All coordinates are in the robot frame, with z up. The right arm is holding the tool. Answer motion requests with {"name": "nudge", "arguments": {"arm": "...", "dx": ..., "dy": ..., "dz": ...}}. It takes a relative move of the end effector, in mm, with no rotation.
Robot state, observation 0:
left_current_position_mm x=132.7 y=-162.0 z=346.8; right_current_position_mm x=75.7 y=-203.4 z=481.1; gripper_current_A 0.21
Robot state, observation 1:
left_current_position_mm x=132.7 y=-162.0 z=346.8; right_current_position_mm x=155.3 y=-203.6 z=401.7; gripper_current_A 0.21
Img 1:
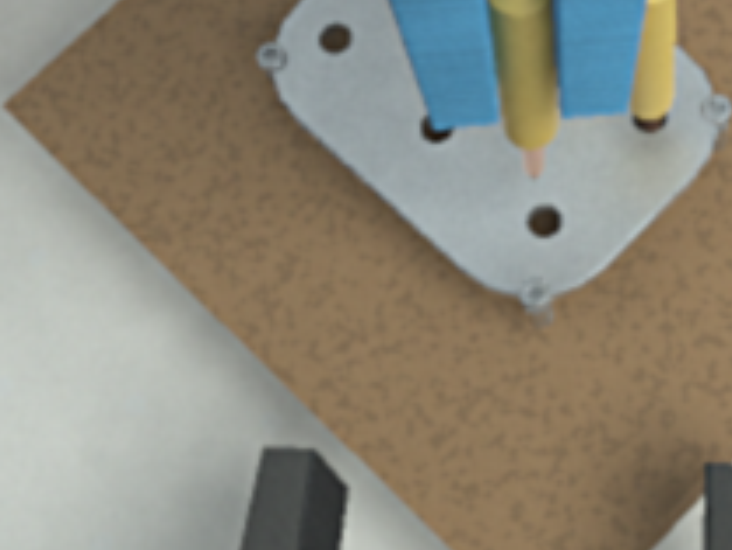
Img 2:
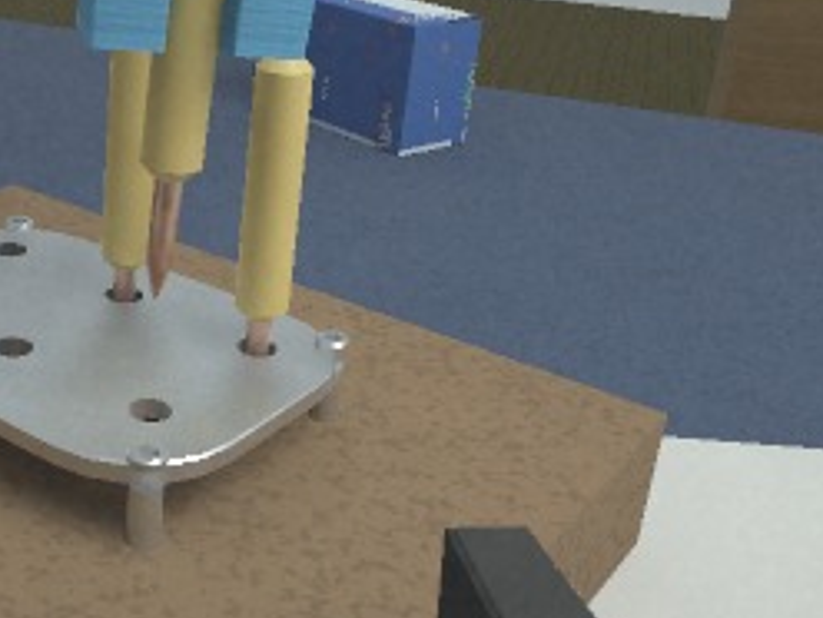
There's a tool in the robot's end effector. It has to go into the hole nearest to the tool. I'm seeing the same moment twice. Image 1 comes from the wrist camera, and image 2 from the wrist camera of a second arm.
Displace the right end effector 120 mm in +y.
{"name": "nudge", "arguments": {"arm": "right", "dx": 0.0, "dy": 120.0, "dz": 0.0}}

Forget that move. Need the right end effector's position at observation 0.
x=75.7 y=-203.4 z=481.1
